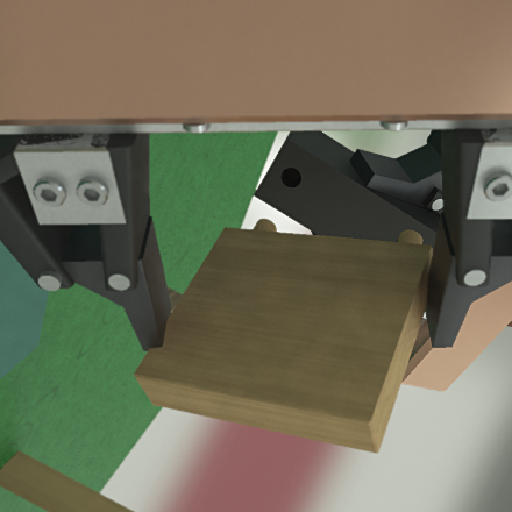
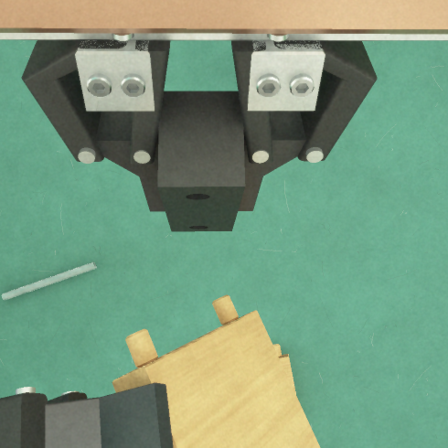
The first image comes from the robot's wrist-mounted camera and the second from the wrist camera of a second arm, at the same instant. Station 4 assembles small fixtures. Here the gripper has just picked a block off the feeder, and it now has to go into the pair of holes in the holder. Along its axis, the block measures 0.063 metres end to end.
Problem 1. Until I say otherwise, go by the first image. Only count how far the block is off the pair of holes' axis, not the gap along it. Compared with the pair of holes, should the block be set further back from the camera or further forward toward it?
Further back

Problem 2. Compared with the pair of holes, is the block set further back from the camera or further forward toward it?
Further forward

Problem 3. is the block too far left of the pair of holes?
yes

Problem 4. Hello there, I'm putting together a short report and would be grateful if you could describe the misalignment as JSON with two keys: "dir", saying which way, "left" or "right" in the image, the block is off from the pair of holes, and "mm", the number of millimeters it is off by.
{"dir": "left", "mm": 2.2}

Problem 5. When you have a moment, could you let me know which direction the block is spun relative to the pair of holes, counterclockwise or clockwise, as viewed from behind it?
Counterclockwise

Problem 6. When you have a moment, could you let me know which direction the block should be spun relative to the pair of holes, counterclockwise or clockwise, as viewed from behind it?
Clockwise

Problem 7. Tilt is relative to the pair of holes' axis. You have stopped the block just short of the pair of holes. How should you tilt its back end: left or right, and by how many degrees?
Right, 8°

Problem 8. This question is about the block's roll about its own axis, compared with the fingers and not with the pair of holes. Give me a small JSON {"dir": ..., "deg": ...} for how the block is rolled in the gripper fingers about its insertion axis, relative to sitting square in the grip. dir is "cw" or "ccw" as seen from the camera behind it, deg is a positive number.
{"dir": "ccw", "deg": 13}

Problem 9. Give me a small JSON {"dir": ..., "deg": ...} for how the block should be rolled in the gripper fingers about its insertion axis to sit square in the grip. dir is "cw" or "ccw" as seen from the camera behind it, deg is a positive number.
{"dir": "cw", "deg": 13}

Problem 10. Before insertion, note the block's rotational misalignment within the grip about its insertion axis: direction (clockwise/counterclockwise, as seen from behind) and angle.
Counterclockwise, 13°

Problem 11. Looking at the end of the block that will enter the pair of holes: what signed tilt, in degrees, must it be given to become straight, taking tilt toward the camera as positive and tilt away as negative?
-22°
